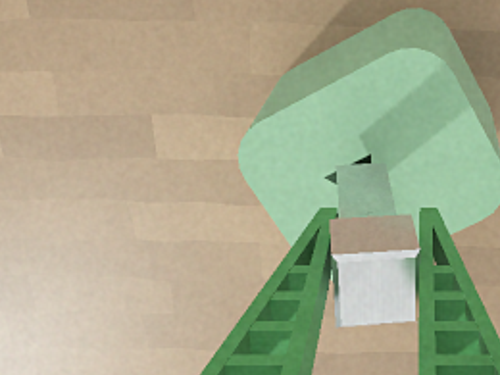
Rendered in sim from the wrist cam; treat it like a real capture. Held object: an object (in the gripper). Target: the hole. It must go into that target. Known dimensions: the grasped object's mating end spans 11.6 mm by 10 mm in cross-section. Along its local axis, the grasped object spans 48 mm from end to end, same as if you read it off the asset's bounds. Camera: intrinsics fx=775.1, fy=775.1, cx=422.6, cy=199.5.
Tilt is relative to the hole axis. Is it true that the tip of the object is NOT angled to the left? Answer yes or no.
no

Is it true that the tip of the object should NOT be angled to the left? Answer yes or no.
yes

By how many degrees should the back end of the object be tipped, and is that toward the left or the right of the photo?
8°, toward the left.

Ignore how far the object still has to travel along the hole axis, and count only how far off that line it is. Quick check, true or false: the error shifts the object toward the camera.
True

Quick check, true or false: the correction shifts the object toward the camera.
False

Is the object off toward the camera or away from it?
toward

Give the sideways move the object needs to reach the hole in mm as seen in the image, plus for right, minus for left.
-1.3 mm

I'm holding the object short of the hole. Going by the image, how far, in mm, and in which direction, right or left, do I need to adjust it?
1.3 mm, left

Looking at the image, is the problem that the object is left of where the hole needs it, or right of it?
It's right of it.

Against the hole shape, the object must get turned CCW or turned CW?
CCW

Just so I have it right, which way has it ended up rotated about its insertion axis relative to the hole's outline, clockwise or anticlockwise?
Clockwise
